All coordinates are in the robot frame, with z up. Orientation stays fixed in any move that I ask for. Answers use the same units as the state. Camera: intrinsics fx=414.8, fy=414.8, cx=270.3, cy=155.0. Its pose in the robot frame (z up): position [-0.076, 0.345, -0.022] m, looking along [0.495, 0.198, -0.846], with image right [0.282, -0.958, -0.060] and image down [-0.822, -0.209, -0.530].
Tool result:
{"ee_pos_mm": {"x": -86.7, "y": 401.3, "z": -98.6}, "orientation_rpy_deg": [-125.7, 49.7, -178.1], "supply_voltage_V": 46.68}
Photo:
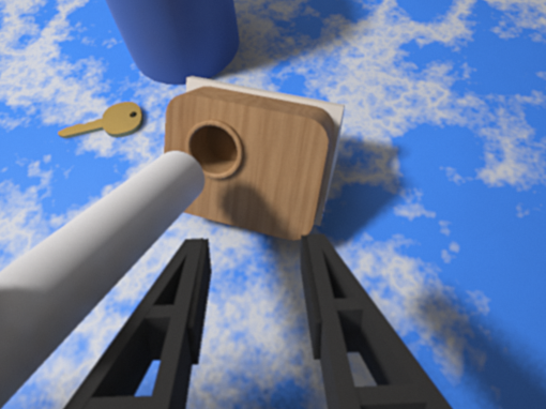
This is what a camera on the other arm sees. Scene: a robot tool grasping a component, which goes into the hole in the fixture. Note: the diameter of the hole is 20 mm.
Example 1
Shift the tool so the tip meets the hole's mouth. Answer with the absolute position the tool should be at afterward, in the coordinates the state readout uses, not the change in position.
{"x": -68.9, "y": 396.8, "z": -106.8}
